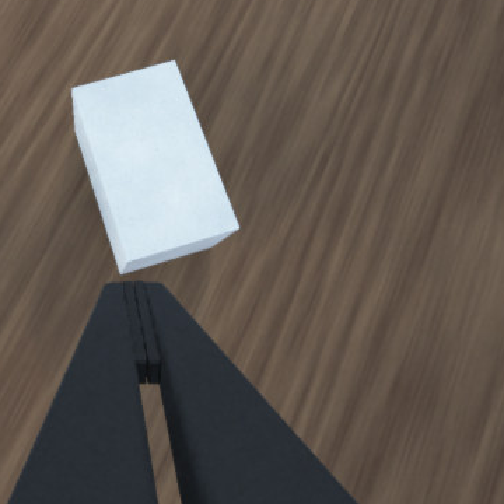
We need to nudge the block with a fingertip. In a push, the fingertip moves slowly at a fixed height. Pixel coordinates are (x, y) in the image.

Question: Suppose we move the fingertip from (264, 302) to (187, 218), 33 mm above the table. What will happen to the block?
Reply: It slides along with almost no turn.
